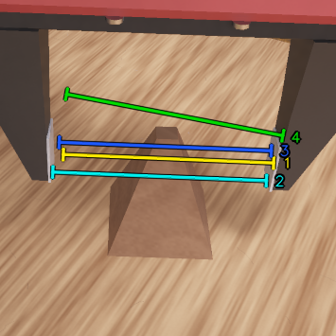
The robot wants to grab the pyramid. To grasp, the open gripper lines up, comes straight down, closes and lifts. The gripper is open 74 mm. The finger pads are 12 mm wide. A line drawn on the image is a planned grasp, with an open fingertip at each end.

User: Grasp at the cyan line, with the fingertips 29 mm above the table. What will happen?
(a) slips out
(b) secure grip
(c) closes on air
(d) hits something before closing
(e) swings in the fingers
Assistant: b
